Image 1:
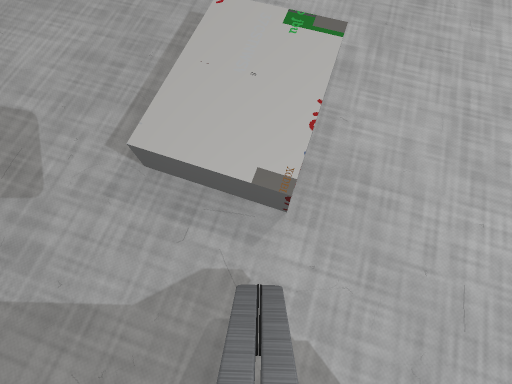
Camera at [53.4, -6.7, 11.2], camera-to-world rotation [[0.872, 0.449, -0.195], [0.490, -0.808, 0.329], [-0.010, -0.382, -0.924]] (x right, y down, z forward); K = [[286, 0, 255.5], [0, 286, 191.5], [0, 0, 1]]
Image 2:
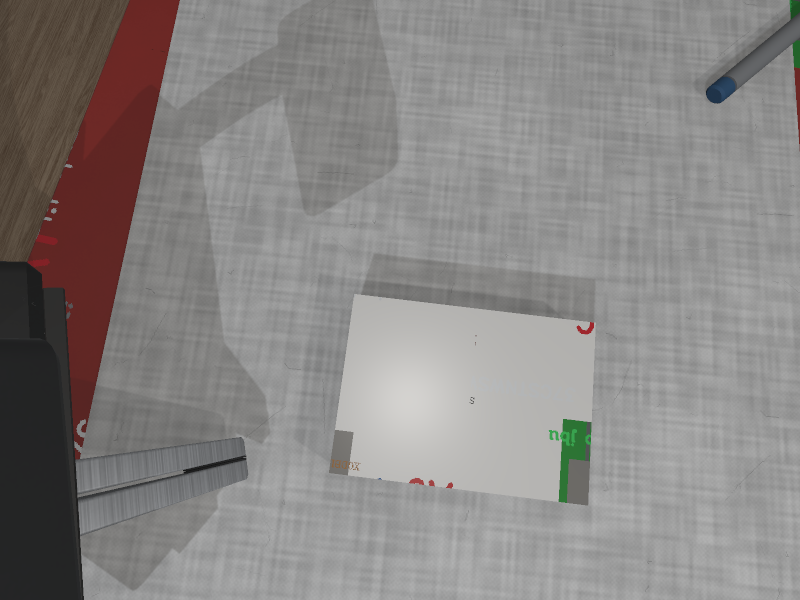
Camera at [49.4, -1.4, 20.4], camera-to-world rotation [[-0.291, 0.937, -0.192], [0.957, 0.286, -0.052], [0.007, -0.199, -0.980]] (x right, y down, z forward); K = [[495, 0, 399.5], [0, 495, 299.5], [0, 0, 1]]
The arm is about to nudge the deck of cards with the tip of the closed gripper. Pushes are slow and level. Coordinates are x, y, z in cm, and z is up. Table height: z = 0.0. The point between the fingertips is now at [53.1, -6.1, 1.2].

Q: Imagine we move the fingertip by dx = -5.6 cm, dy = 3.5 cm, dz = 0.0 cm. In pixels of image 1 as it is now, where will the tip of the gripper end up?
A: [181, 140]

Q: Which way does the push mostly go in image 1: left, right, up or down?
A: up

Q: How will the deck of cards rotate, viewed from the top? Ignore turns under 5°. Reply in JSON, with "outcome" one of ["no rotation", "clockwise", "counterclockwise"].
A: {"outcome": "clockwise"}
